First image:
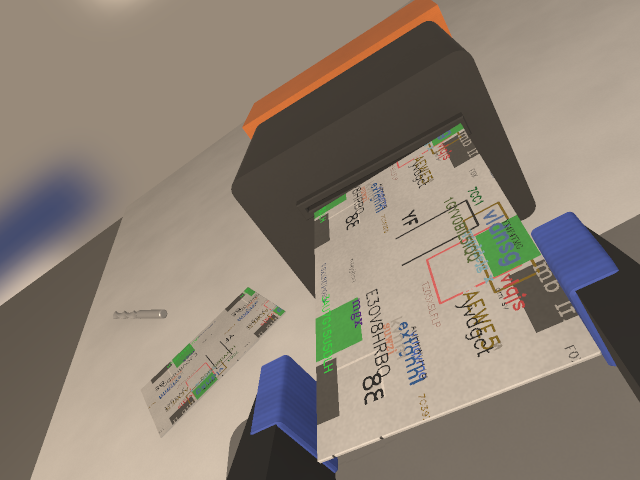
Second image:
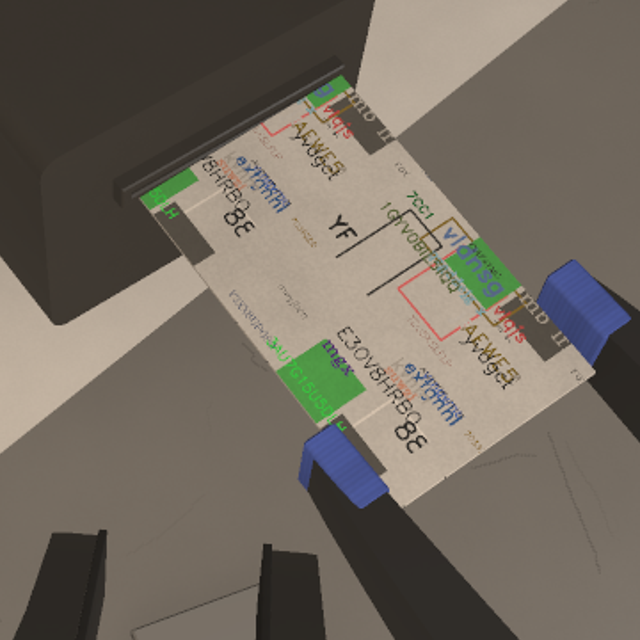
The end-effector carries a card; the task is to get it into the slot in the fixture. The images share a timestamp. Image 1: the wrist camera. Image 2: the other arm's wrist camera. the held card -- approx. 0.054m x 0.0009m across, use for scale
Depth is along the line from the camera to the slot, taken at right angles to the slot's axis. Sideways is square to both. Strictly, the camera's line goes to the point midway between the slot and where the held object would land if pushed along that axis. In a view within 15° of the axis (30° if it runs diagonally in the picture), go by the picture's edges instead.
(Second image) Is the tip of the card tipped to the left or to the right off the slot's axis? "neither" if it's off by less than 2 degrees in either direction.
right

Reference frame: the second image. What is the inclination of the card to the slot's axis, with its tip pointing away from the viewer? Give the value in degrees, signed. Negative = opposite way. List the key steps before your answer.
If it were straight, the card would be seen about 63° from end-on
It's seen about 68° from end-on
Its tail end leans 68 - 63 = 5° away from the viewer, so its tip points toward the viewer
So: -5

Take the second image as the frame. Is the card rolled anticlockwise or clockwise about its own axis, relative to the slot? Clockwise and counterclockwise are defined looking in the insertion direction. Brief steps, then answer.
Across its tip, its midline runs from (144, 194) to (335, 78)
Matched to the slot, that would run from (145, 190) to (334, 83)
So it's rolled about 4° anticlockwise
So: anticlockwise

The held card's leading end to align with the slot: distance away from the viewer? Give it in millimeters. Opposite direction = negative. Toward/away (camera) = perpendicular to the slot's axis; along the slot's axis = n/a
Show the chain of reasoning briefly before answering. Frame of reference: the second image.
The second image: tip at (241, 135), slot at (236, 136)
The first image: tip at (383, 171), slot at (379, 172)
Let g be the gap along the axis, d the offset away from the second image's camera, and s the offset to the right in the second image
s ≈ 1.0 mm
In the second image it looks 0.7 mm out along the axis: 0.89 g + 0.46 d = 0.7
In the first image it looks 1.3 mm across the axis (right is positive): 0.73 d + 0.68 s = 1.3
Solving: g = 0.3 mm, d = 0.8 mm
So: -0.8
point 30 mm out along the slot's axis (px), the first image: (387, 219)
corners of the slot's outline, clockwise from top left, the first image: (309, 207), (455, 129), (457, 133), (311, 210)
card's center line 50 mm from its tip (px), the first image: (409, 276)
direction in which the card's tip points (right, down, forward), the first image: [-0.02, -0.61, 0.80]
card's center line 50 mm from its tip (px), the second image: (383, 309)
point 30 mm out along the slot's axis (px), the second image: (322, 231)
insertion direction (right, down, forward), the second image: [-0.58, -0.73, 0.35]
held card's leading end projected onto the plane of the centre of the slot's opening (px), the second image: (240, 134)
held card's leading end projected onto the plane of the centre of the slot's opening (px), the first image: (383, 170)
